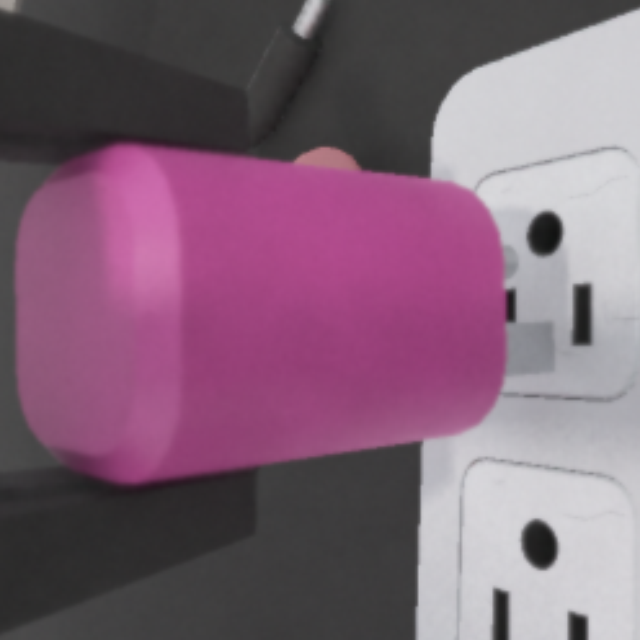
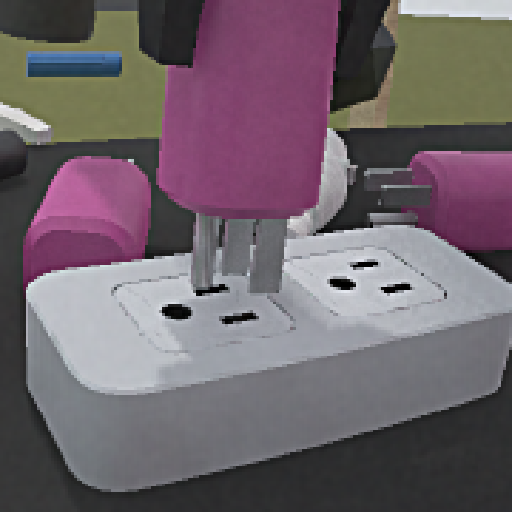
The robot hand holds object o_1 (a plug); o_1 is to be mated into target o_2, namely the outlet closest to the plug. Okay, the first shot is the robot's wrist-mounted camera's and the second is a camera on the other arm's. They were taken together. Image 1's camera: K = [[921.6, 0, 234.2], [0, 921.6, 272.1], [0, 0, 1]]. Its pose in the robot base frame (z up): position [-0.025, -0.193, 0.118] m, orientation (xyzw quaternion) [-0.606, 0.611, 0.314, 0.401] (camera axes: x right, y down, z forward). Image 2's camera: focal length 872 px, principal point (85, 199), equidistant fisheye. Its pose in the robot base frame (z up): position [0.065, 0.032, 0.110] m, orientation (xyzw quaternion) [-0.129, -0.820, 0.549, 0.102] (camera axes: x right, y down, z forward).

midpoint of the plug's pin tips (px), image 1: (507, 306)
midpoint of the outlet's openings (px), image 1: (544, 277)
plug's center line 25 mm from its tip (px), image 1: (373, 308)
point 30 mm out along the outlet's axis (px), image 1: (363, 252)
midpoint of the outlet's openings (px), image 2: (202, 307)
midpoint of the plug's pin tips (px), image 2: (226, 284)
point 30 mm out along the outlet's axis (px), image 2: (215, 169)
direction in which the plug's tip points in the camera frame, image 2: [-0.07, 0.97, 0.22]
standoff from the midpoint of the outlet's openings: 5.3 mm
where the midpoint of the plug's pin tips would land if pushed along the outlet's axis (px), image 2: (224, 307)
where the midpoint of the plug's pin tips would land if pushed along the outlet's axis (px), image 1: (535, 309)

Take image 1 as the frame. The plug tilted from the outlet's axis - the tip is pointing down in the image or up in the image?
up

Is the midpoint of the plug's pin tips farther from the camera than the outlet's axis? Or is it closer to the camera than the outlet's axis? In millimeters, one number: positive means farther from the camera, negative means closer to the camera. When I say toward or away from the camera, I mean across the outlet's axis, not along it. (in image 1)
0.7

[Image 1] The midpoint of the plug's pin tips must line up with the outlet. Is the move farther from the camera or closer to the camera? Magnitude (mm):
0.7 mm closer

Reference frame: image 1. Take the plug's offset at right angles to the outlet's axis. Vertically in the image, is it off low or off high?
Low

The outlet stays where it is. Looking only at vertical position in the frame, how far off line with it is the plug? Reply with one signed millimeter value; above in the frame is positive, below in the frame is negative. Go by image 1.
-4.5 mm

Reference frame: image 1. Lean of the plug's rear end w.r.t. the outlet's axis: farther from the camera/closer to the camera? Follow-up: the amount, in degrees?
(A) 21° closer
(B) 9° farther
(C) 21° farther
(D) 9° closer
D
